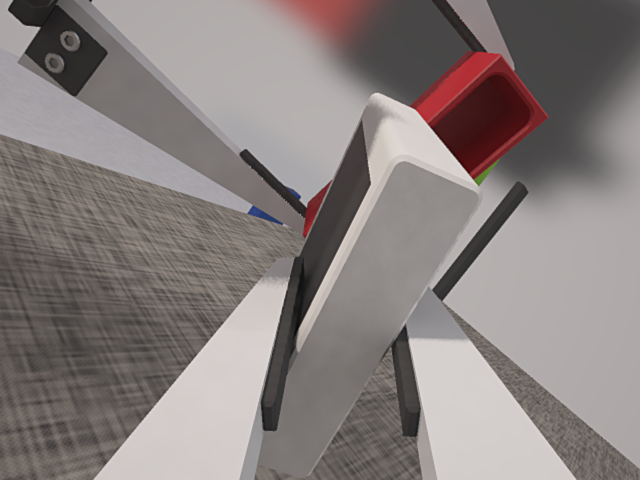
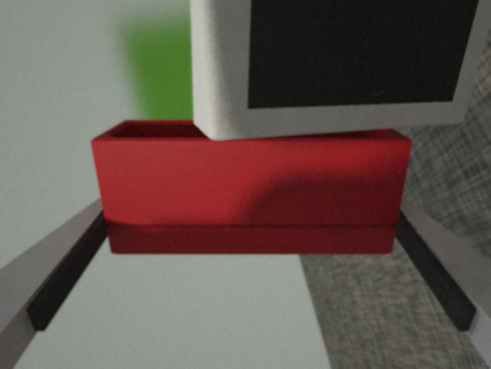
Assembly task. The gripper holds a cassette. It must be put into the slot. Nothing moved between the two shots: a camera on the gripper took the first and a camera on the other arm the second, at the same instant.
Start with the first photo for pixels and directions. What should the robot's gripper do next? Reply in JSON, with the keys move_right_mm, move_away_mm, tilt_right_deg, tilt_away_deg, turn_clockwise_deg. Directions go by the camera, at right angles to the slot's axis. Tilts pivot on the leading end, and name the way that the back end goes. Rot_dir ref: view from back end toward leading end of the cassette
{"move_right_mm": 20.1, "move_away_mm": 0.3, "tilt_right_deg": 2, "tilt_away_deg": 0, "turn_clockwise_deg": 22}
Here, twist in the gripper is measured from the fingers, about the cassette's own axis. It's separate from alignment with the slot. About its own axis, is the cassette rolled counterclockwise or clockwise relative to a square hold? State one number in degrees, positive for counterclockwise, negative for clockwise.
-23
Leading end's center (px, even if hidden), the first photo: (345, 207)
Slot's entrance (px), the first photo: (418, 180)
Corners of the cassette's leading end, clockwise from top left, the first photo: (374, 93), (417, 113), (322, 299), (286, 285)
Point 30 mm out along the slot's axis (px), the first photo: (445, 225)
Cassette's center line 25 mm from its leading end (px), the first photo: (344, 251)
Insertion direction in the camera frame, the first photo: [0.01, -0.41, 0.91]
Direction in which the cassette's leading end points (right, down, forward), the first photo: [0.04, -0.43, 0.90]
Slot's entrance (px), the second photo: (251, 128)
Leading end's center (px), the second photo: (339, 124)
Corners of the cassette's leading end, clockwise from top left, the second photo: (195, 125), (421, 113), (461, 123), (212, 140)
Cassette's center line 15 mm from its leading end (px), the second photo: (350, 45)
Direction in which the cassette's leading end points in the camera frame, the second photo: [-0.04, 0.92, 0.39]
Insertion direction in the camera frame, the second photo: [0.00, 0.93, 0.37]
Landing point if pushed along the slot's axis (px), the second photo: (338, 137)
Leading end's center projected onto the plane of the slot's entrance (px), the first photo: (345, 203)
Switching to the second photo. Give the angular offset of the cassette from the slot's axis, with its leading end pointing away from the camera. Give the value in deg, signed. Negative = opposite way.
0
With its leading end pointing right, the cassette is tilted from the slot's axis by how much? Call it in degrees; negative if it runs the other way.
-2
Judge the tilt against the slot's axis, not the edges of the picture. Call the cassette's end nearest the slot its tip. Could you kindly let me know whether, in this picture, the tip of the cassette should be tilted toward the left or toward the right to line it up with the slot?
The tip should be tilted toward the right.
